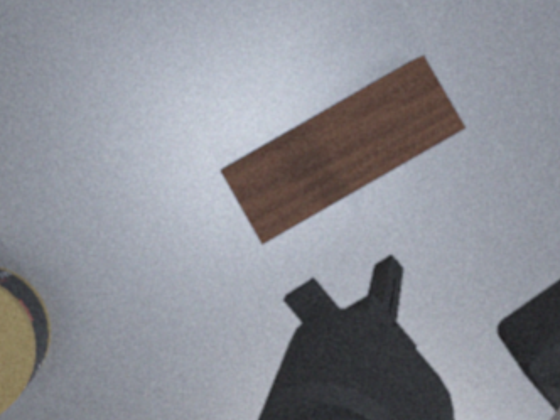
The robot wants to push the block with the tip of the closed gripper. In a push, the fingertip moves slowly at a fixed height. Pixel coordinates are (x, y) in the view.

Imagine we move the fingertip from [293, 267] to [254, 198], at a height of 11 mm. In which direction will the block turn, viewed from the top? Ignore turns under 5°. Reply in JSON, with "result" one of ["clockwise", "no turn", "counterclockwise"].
{"result": "clockwise"}
